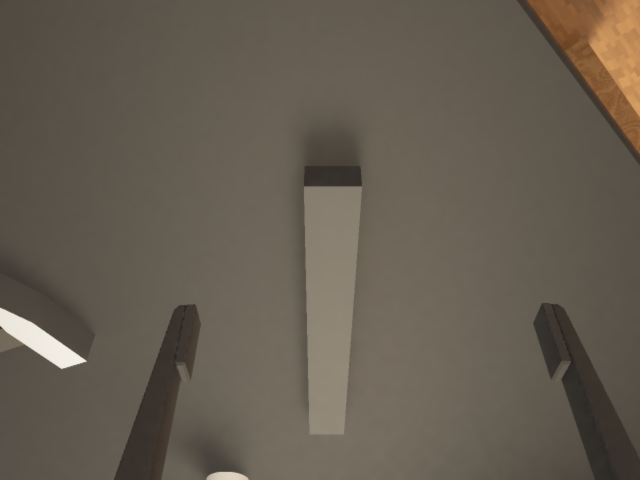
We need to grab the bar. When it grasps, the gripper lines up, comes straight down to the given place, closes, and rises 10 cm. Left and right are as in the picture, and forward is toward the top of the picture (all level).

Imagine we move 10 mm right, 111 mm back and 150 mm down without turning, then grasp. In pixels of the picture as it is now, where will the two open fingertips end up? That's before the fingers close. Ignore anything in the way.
[288, 215] and [426, 215]

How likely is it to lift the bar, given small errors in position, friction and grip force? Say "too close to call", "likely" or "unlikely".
likely
